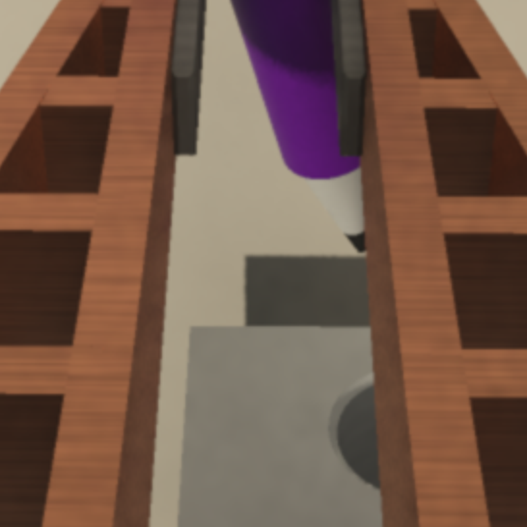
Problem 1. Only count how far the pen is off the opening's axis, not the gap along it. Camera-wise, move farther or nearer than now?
Nearer
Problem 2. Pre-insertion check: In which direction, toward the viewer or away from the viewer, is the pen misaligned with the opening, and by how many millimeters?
Away from the viewer, 11.2 mm
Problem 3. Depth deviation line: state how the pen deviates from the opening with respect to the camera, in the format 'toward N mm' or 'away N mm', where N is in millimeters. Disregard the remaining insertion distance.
away 11.2 mm
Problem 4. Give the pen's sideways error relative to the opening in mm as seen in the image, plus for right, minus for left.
-6.8 mm
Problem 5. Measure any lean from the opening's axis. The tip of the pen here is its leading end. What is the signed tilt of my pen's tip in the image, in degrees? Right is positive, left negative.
14°
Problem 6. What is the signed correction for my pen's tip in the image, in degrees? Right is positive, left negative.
-14°
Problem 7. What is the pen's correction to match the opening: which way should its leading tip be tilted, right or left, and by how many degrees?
Left, 14 degrees
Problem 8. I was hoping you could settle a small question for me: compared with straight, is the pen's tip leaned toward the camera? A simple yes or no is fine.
No
